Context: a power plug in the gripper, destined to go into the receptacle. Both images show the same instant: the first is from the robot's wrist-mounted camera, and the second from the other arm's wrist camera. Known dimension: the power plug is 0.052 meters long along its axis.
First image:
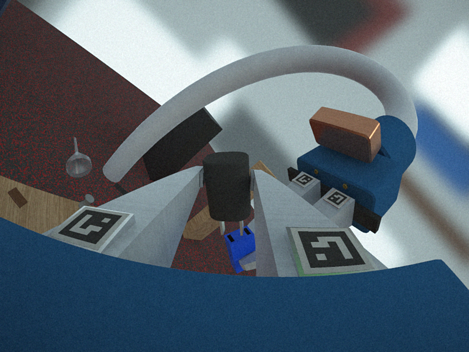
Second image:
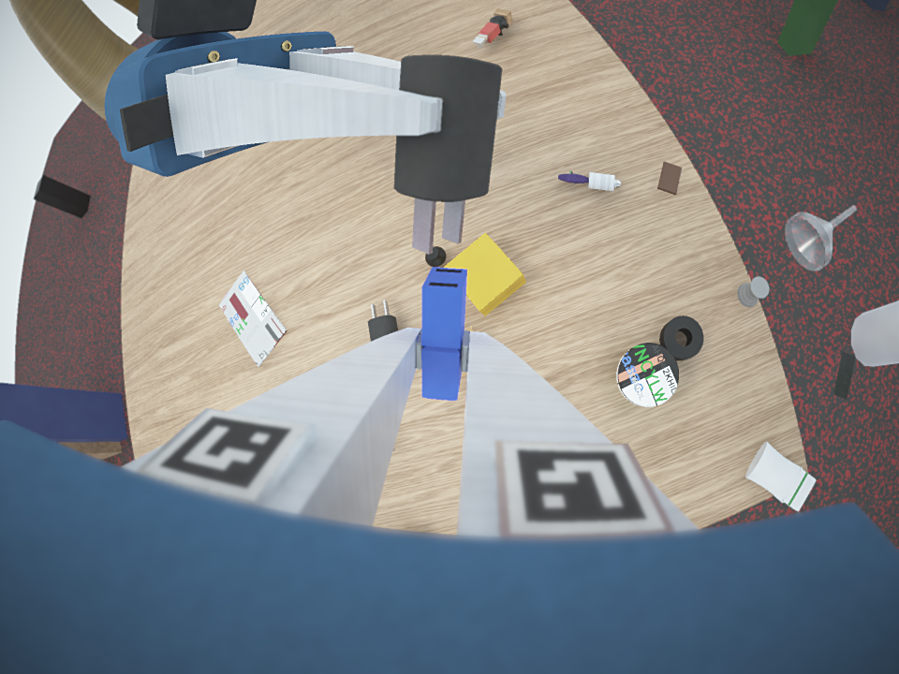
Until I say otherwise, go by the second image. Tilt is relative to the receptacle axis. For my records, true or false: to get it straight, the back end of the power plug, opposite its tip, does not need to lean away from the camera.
False
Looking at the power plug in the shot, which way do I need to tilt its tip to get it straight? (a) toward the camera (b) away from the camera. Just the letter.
a
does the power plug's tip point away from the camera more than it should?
yes
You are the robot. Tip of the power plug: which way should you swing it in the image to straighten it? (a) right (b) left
a
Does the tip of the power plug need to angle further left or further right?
Further right
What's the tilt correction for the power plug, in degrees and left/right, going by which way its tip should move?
2.9° right
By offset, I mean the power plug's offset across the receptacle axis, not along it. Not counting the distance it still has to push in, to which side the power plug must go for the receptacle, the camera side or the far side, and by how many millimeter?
To the camera side, 6 mm.
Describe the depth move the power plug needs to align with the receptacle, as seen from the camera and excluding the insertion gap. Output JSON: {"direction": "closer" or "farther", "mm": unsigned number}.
{"direction": "closer", "mm": 6}
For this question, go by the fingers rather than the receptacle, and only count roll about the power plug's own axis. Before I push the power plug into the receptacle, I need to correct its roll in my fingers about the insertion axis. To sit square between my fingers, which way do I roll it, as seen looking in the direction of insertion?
Counterclockwise
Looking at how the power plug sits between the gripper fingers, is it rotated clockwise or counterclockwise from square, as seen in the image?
Clockwise
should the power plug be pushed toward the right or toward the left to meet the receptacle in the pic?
toward the right
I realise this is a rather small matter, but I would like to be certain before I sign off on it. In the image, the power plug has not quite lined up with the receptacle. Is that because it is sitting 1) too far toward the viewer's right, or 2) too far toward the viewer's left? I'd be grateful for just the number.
2
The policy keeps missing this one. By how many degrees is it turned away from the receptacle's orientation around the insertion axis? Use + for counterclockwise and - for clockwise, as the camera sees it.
-33.1°
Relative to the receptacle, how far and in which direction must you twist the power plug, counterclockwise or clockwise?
Twist it 33.1° counterclockwise.
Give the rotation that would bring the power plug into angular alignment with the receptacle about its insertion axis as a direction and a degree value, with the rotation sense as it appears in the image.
anticlockwise 33.1 deg
